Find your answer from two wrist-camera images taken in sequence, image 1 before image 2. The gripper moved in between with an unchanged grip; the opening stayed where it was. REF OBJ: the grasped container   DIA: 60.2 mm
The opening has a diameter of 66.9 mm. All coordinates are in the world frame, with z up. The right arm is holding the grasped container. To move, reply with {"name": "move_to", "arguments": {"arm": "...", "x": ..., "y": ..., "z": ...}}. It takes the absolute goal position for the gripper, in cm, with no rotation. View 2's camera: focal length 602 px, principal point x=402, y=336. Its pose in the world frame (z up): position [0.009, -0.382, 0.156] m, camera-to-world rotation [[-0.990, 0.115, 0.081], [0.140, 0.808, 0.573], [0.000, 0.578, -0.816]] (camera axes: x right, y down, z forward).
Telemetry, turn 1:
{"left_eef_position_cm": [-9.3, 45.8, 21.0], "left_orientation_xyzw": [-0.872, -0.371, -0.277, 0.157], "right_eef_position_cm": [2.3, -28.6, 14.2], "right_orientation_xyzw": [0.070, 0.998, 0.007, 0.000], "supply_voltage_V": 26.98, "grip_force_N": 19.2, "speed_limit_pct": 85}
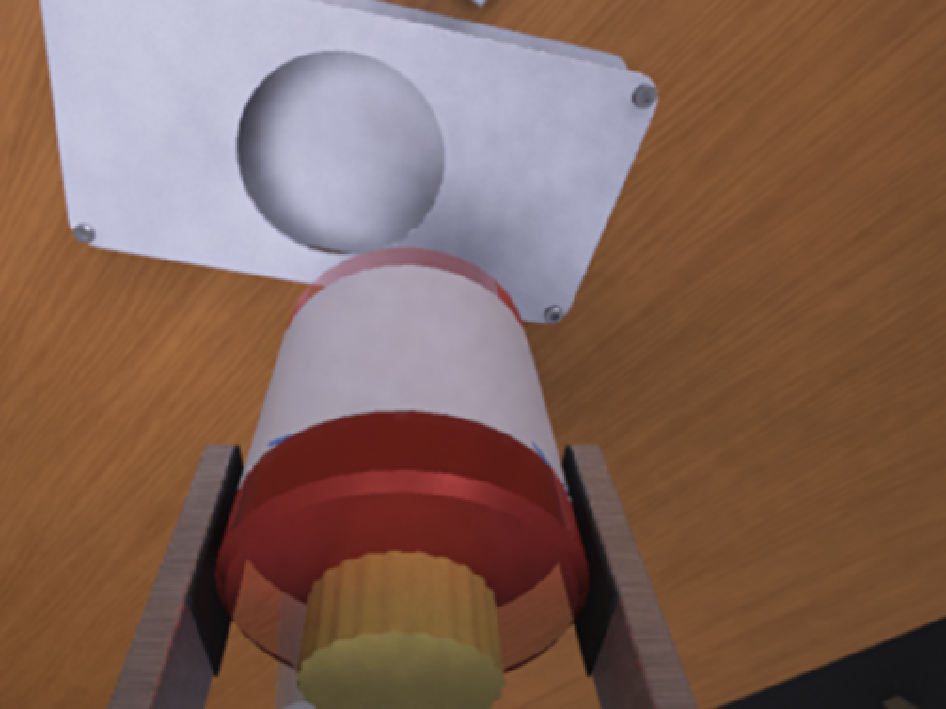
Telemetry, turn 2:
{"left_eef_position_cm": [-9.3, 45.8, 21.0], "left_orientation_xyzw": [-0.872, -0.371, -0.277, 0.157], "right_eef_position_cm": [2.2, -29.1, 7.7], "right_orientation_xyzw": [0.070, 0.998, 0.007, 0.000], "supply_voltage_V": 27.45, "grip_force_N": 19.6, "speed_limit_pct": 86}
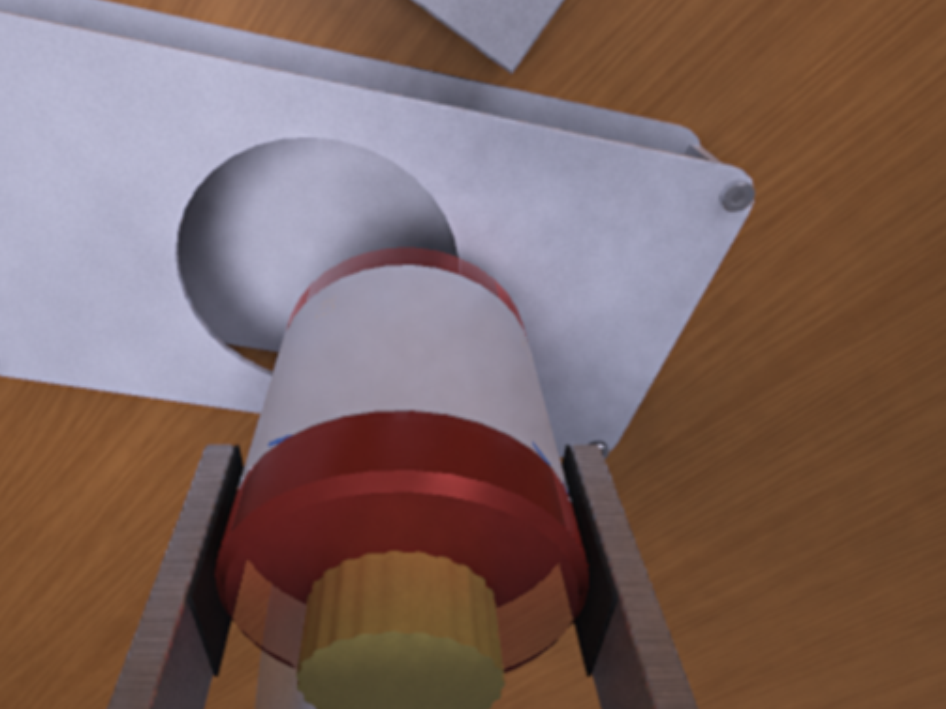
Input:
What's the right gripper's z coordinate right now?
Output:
7.7 cm
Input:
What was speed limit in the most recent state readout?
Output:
86%
